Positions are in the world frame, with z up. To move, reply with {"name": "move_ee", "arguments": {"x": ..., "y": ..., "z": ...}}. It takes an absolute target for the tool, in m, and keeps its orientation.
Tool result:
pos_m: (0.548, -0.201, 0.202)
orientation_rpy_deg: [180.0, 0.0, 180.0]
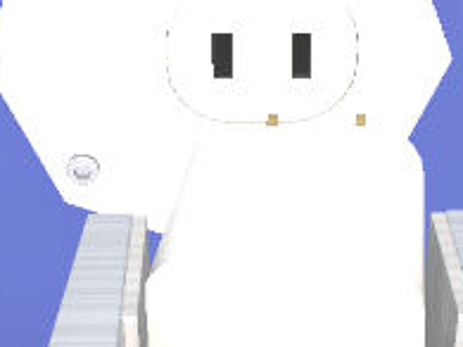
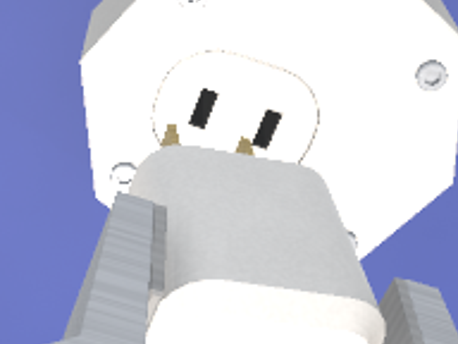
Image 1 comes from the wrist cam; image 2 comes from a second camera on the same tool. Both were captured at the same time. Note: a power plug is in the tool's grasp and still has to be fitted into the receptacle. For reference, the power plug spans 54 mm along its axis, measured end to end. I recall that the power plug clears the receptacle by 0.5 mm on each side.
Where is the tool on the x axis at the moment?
0.548
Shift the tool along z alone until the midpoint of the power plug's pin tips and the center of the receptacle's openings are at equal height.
{"name": "move_ee", "arguments": {"x": 0.548, "y": -0.201, "z": 0.182}}
